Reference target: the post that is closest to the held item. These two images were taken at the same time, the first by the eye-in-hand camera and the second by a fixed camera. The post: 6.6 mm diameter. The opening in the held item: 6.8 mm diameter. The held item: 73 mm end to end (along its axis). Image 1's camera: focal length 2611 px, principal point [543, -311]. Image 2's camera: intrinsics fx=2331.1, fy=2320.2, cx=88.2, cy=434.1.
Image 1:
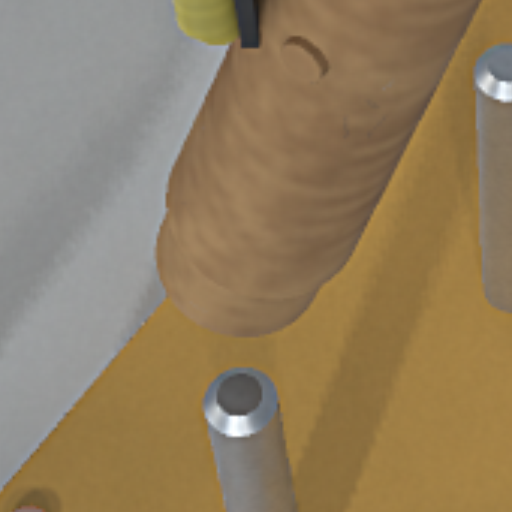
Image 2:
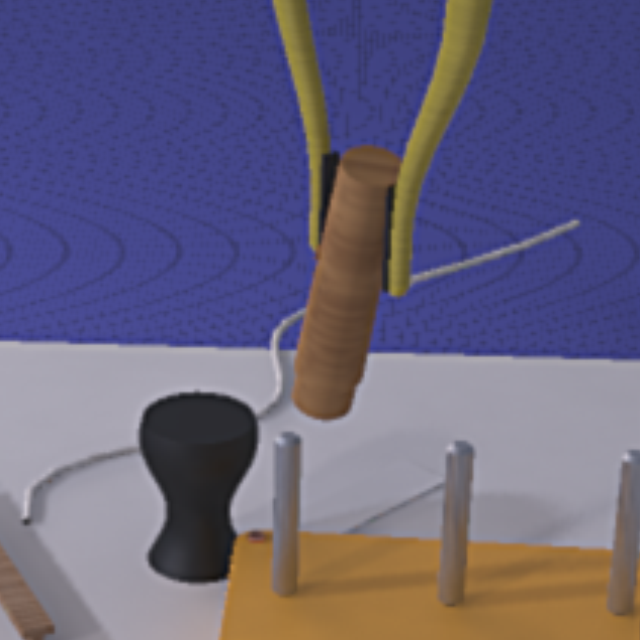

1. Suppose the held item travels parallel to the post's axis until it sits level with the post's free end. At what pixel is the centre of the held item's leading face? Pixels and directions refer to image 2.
[321, 427]
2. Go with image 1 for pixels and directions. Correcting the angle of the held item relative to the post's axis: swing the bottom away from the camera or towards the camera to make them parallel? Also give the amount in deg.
towards, 7°
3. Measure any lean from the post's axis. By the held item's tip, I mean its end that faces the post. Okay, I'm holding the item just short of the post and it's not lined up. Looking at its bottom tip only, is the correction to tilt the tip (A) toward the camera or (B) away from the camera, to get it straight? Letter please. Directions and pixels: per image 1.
A
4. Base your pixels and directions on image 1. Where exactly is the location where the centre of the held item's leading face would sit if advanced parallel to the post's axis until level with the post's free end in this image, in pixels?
[246, 300]
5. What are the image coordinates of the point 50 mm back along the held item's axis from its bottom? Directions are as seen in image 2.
[356, 243]
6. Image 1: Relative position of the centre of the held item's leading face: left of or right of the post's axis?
right
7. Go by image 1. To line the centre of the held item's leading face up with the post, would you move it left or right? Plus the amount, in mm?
left, 2 mm
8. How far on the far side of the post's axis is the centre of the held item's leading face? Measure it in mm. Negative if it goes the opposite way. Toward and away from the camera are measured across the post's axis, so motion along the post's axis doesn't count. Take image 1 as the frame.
9
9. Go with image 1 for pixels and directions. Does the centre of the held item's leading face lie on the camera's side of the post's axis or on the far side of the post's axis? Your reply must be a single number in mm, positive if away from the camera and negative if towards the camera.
9
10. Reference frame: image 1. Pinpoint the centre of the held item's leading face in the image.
[239, 258]
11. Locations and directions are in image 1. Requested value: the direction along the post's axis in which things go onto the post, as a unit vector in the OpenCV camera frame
[0.00, 0.66, 0.75]
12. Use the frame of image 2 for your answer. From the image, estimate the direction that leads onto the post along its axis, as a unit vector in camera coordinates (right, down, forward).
[0.02, 0.88, 0.47]
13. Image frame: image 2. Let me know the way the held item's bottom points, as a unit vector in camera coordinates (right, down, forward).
[-0.08, 0.71, 0.70]
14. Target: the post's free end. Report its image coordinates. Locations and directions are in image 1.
[239, 394]
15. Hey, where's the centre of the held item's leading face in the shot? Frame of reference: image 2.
[322, 400]
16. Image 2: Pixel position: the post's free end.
[288, 435]
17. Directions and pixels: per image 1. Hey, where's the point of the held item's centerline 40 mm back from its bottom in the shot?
[350, 30]
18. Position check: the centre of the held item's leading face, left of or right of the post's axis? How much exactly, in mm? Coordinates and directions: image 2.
right, 8 mm
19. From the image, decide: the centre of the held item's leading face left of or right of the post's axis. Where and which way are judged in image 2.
right
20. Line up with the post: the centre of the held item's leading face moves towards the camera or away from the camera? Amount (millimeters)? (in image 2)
towards, 5 mm
